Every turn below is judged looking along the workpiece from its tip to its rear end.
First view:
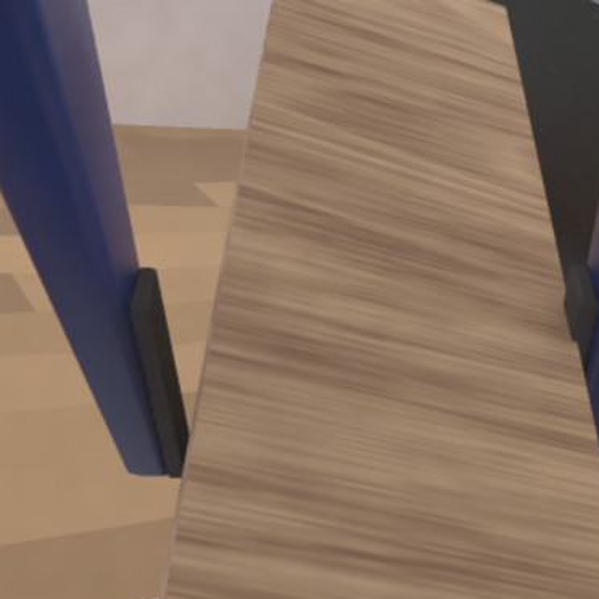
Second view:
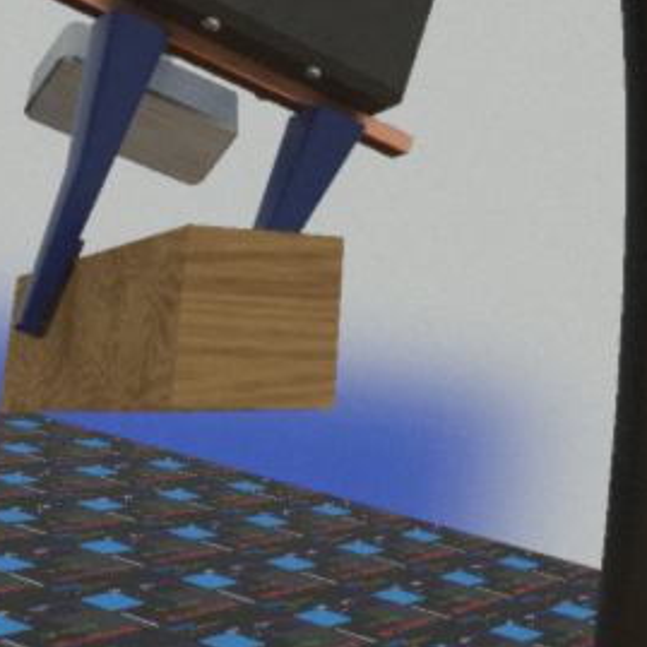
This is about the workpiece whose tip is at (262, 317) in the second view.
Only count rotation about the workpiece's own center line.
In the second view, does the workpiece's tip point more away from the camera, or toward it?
toward
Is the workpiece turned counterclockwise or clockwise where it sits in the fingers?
counterclockwise
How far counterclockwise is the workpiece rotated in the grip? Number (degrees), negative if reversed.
+17
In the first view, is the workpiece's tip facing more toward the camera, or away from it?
away
